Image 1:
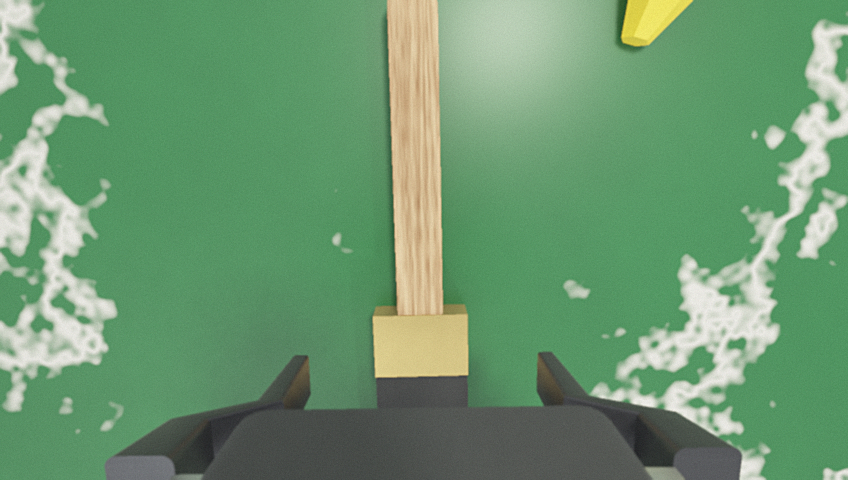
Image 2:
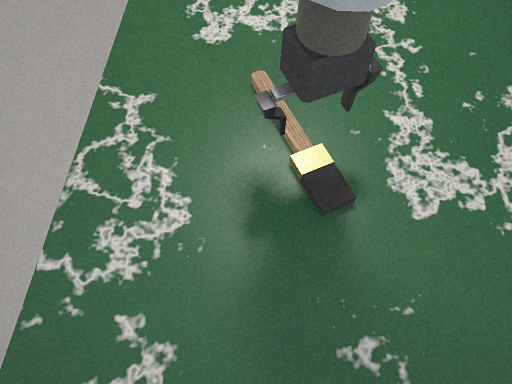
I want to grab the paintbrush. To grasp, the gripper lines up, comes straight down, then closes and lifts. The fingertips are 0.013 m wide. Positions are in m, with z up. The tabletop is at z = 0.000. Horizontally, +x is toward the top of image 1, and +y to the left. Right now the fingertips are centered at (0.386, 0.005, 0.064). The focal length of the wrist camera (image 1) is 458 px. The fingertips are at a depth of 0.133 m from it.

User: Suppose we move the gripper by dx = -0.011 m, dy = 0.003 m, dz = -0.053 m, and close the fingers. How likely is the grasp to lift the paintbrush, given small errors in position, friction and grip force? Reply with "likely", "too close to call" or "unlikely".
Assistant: too close to call
